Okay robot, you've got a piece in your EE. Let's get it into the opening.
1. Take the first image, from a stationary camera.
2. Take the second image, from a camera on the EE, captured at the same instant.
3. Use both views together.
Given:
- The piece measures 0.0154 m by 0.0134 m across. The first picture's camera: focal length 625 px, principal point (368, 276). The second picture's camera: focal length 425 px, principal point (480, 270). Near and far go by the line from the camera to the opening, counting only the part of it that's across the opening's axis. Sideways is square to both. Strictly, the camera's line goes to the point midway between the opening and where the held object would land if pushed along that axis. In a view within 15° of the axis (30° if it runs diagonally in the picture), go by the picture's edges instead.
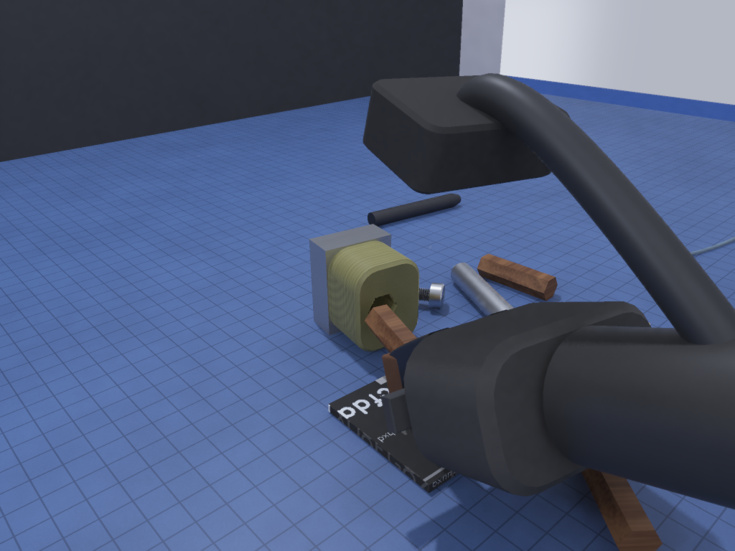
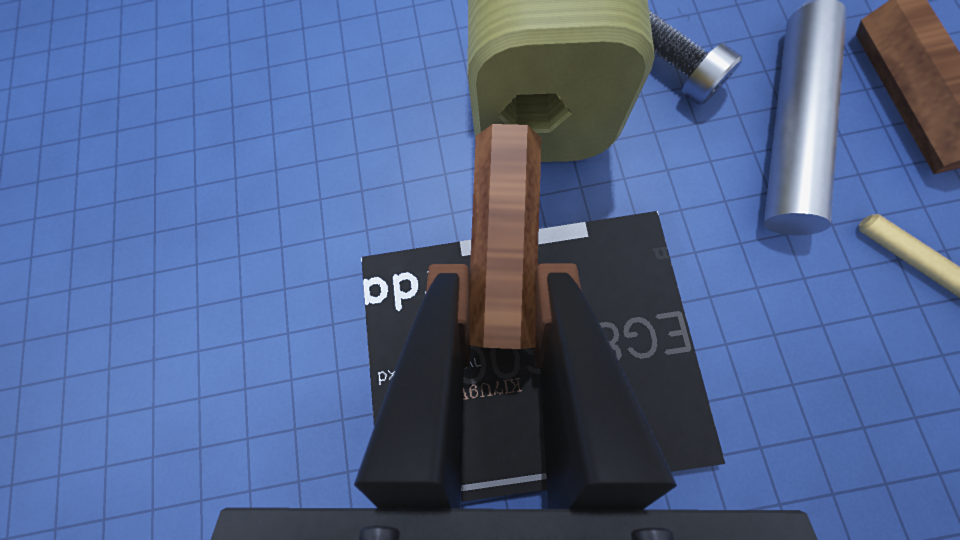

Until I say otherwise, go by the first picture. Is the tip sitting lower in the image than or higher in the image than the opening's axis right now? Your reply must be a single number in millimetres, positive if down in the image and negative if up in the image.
4.5
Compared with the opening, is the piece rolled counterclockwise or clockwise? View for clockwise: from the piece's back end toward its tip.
Clockwise
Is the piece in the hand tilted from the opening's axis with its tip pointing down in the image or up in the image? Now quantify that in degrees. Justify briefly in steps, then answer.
Tip at (378, 317)
20 mm back along its center line: (398, 341)
If it were straight, that would be at (401, 335)
The difference has a component of 6.0 px down in the image
At about 2.14 px/mm, that's 6.0 / 2.14 = 2.8 mm
Its back end leans asin(2.8 / 20) = 8° that way, so its tip points up in the image
Answer: 8° up
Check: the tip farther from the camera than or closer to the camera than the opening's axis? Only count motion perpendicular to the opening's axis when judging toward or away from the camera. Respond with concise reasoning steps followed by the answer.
The first picture: tip at (378, 317), opening at (382, 309)
The second picture: tip at (508, 136), opening at (534, 115)
Let g be the gap along the axis, d the offset away from the first picture's camera, and s the offset downward in the first picture
s ≈ 4.5 mm
In the first picture it looks 0.6 mm out along the axis: 0.68 g + 0.74 d - 0.01 s = 0.6
In the second picture it looks -6.2 mm across the axis (right is positive): 0.62 d - 0.79 s = -6.2
Solving: g = 5.6 mm, d = -4.3 mm
Answer: Closer
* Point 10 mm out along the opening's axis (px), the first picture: (393, 317)
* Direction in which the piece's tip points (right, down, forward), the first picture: [-0.47, -0.51, 0.72]
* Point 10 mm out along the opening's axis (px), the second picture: (535, 152)
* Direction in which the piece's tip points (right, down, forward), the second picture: [0.04, -0.99, 0.10]
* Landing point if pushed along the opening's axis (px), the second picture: (508, 115)
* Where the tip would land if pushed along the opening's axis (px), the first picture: (372, 312)
